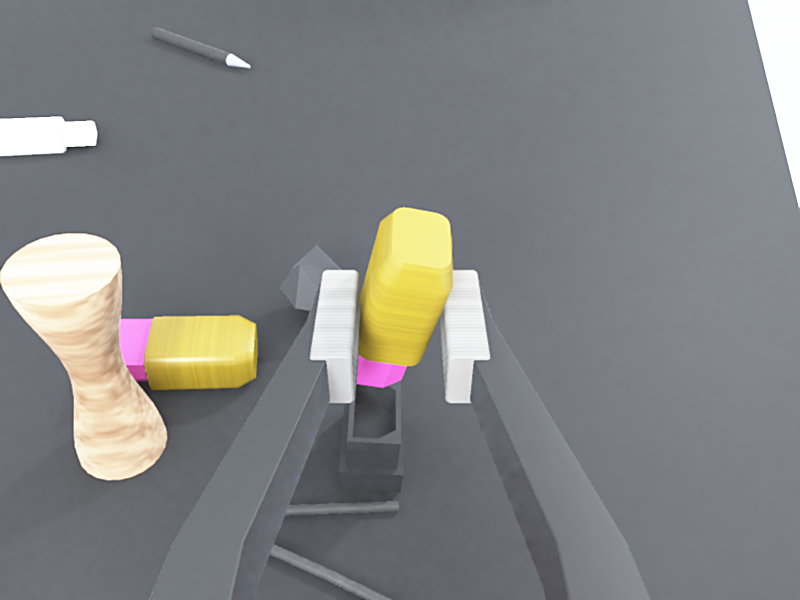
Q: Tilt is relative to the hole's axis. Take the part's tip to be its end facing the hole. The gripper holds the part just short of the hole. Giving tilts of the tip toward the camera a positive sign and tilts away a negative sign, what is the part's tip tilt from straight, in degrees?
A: -7°
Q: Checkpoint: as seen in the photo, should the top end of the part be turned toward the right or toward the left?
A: left
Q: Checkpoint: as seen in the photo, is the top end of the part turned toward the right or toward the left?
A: right
